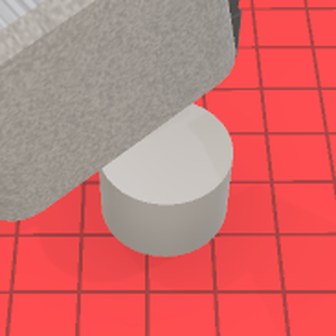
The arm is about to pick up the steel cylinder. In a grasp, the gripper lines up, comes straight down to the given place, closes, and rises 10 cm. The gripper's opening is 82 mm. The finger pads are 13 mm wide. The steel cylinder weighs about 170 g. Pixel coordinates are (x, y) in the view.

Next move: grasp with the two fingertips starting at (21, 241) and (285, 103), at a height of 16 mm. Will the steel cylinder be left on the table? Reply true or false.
false
